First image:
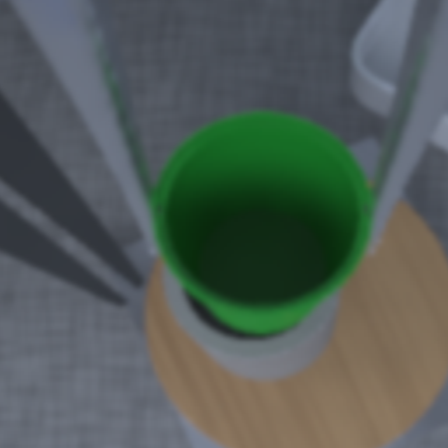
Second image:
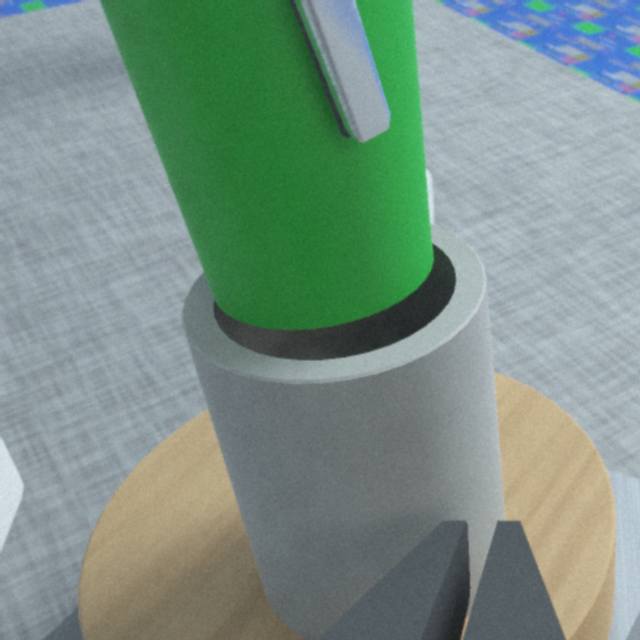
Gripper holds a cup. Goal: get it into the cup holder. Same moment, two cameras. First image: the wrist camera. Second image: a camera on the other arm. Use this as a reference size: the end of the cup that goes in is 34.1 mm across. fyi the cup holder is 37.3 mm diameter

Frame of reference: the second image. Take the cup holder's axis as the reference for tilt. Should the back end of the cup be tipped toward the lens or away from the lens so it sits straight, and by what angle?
Toward the lens, 3°

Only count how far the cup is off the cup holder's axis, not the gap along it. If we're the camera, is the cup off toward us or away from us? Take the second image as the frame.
away from us

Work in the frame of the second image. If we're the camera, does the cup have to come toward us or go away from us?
toward us

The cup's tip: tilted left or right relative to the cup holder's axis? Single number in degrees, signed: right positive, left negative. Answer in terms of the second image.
1

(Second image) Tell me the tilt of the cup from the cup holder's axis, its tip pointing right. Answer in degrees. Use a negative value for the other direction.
1

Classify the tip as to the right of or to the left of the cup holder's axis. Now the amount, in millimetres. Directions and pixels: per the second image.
1 mm left

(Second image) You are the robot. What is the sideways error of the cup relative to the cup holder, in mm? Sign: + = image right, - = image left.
-1 mm
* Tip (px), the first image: [262, 269]
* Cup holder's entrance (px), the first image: [252, 271]
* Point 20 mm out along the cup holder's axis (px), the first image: [246, 254]
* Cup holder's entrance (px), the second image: [337, 286]
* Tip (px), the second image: [324, 269]
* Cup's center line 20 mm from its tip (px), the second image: [298, 151]
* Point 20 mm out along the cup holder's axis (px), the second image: [315, 172]
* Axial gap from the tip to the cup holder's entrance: 2 mm
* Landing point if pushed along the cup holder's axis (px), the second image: [327, 279]
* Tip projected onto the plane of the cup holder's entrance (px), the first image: [262, 270]

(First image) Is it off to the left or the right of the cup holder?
right

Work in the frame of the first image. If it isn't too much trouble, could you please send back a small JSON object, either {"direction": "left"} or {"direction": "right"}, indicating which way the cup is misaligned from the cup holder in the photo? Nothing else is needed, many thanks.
{"direction": "right"}
